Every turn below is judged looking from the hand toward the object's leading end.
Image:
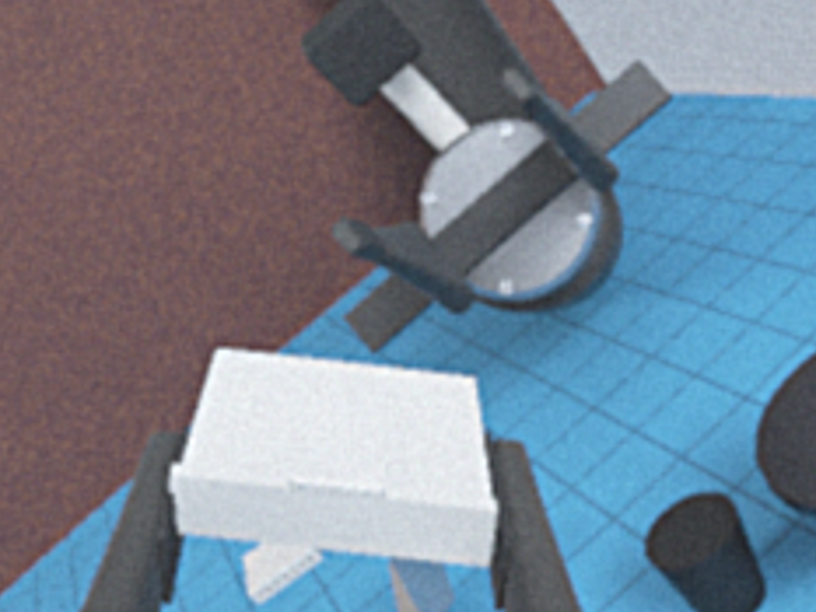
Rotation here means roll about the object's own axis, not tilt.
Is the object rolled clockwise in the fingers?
Yes
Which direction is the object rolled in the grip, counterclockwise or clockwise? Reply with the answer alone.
Clockwise
